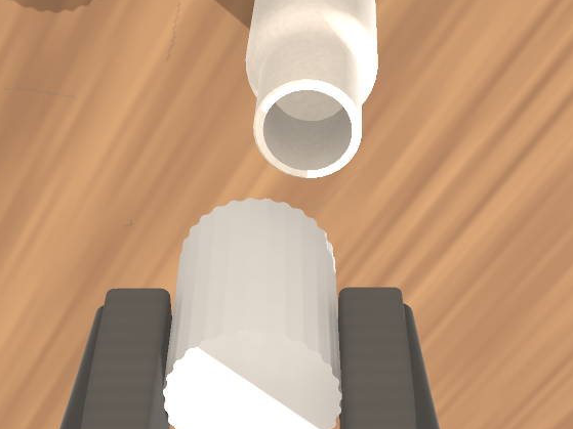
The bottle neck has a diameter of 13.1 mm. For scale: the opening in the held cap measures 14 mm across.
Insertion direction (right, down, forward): [0.02, -0.64, 0.77]
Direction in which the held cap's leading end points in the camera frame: [-0.02, -0.64, 0.77]
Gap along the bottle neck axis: 2.1 mm
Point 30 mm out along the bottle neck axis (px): (299, 271)
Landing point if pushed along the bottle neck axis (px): (258, 256)

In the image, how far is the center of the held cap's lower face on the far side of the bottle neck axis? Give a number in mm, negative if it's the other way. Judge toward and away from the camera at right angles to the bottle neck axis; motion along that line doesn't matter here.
18.6

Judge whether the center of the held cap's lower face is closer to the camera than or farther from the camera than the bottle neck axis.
Farther

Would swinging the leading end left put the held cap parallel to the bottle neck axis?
No

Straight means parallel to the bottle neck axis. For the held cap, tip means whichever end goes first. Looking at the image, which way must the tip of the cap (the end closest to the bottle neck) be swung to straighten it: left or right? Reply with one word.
right
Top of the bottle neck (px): (307, 131)
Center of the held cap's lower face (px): (257, 265)
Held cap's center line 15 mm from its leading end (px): (255, 335)
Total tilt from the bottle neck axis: 2.4°
